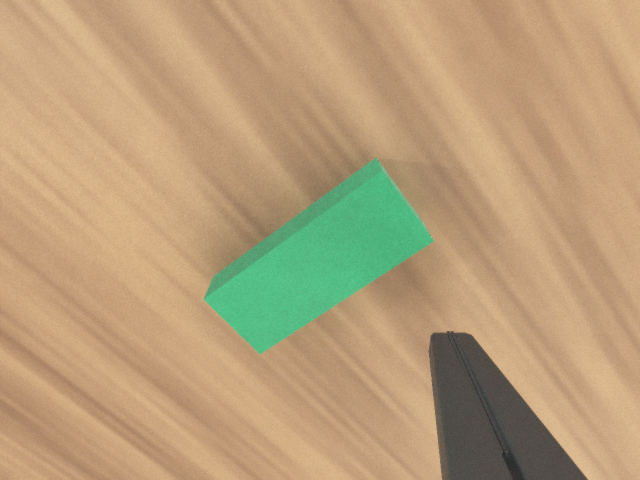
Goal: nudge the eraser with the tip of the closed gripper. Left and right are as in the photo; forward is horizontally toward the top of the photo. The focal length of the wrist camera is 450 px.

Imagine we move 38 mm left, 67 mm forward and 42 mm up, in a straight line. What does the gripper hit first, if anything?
Nothing

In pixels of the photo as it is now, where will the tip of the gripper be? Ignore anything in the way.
(288, 93)
